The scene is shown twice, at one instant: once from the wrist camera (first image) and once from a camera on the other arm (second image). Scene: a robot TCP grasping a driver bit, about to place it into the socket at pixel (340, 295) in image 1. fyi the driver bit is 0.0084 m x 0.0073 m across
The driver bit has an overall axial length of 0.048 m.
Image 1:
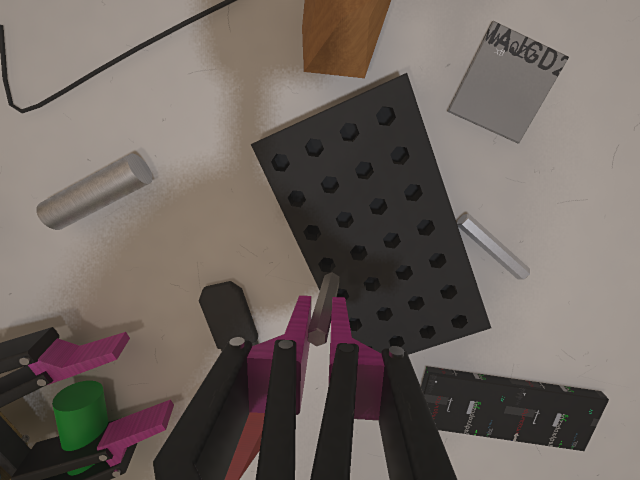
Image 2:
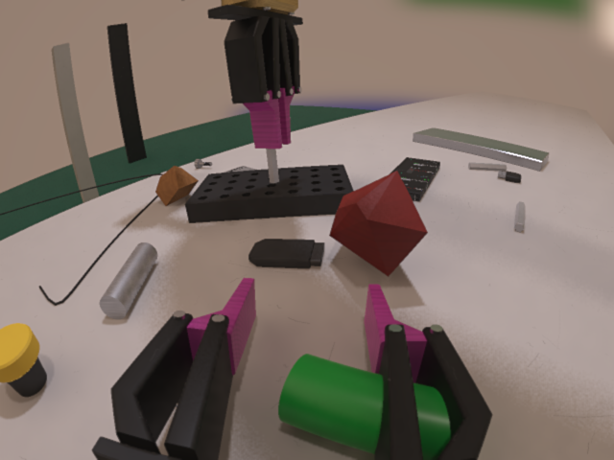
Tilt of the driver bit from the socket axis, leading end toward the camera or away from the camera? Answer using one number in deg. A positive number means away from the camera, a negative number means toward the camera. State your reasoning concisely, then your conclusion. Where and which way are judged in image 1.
If it were straight, the driver bit would be seen about 25° from end-on
It's seen about 28° from end-on
Its tail end leans 28 - 25 = 3° away from the camera, so its leading end points toward the camera
Answer: -3

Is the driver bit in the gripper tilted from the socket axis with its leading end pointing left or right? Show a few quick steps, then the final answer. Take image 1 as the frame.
Leading end at x=332, y=279
30 mm back along its center line: x=323, y=312
If it were straight, that would be at x=330, y=309
The difference has a component of 7.0 px left
At about 2.42 px/mm, that's 7.0 / 2.42 = 2.9 mm
Its tail end leans asin(2.9 / 30) = 6° that way, so its leading end points right
Answer: Right

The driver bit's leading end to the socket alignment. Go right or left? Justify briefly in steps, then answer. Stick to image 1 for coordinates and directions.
Leading end at x=332, y=279, socket at x=340, y=295
Gap along the axis ≈ 8.9 mm
Pushed straight in, it lands at x=332, y=272
Its miss has a component of 9.0 px left
Scale that way ≈ 1.93 px/mm
Offset = 9.0 / 1.93 = 4.7 mm
Answer: Right

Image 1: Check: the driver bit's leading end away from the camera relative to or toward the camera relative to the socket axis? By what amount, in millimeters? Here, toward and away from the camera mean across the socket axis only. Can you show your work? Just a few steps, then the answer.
Image 1: leading end at x=332, y=279, socket at x=340, y=295
Image 2: leading end at x=274, y=181, socket at x=293, y=191
Let g be the gap along the axis, d the offset away from image 1's camera, and s the offset to the right in image 1
s ≈ -4.6 mm
In image 1 it looks -7.8 mm out along the axis: 0.46 g + 0.89 d + 0.02 s = -7.8
In image 2 it looks 9.0 mm out along the axis: 0.93 g - 0.16 d + 0.32 s = 9.0
Solving: g = 9.0 mm, d = -13.3 mm
Answer: 13.3 mm toward
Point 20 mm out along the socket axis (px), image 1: x=340, y=315
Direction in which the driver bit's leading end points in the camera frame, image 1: [0.15, -0.36, 0.92]
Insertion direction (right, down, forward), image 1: [0.05, -0.32, 0.95]
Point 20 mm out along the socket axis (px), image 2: x=291, y=167
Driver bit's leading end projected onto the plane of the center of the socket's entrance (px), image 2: x=275, y=192

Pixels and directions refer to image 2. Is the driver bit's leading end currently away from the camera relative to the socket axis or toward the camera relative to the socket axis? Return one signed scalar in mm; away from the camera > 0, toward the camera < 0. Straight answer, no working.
2.2

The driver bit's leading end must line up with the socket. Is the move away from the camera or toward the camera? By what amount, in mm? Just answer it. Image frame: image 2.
2.2 mm toward
